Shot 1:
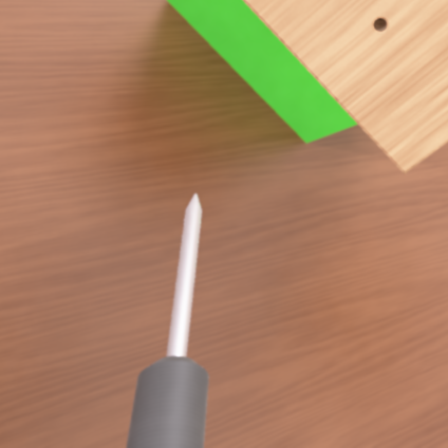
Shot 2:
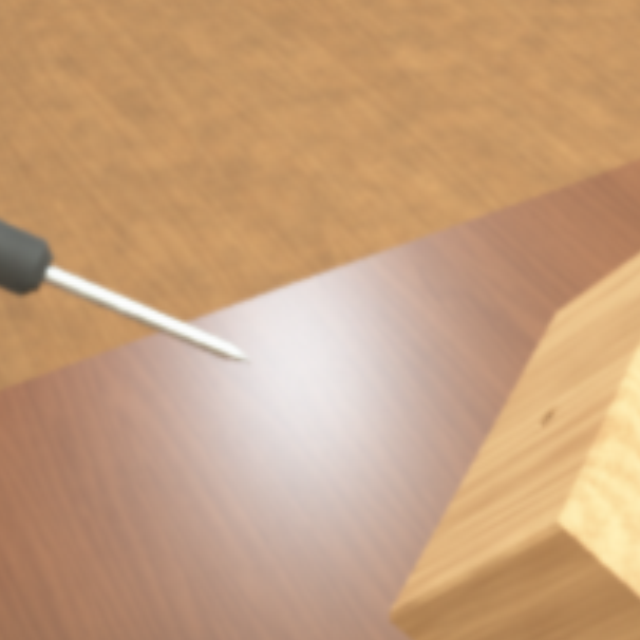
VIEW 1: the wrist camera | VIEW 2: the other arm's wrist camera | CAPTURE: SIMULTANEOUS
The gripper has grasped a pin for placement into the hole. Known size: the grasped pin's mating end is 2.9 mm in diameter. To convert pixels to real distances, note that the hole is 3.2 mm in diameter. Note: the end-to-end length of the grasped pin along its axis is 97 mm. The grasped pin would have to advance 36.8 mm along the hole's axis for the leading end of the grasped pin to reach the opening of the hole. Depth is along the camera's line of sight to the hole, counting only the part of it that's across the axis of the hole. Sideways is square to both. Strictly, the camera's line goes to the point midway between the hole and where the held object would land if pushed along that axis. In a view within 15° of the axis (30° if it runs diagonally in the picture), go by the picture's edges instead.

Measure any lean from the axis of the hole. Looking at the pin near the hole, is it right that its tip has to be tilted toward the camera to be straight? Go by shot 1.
No

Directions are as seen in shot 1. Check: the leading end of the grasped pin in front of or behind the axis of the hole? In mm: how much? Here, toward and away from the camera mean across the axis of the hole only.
37.0 mm behind
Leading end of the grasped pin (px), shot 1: (195, 194)
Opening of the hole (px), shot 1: (380, 25)
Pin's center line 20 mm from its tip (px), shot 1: (185, 279)
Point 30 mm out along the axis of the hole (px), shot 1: (376, 62)
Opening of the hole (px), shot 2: (546, 416)
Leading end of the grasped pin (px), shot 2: (250, 361)
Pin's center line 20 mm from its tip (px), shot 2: (139, 313)
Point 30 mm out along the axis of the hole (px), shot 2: (406, 285)
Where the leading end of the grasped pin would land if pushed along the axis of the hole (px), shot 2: (405, 497)
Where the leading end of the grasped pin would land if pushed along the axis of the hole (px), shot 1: (240, 122)
